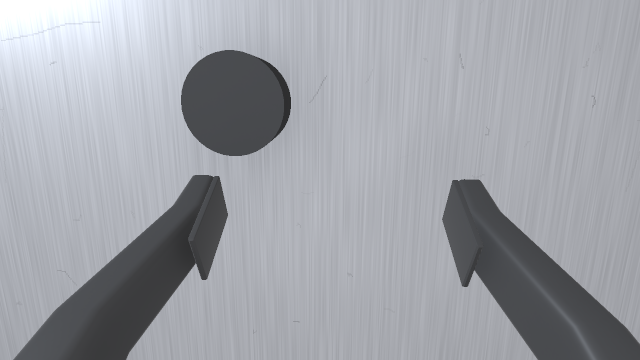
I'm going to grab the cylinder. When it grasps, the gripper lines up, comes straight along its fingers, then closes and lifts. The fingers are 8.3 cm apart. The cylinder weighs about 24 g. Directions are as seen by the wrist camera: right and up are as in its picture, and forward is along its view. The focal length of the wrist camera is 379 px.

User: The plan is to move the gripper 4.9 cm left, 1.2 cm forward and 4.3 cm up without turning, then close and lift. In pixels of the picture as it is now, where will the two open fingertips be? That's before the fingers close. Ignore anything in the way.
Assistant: (111, 90) and (314, 91)

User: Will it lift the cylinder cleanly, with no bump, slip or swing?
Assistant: Yes.
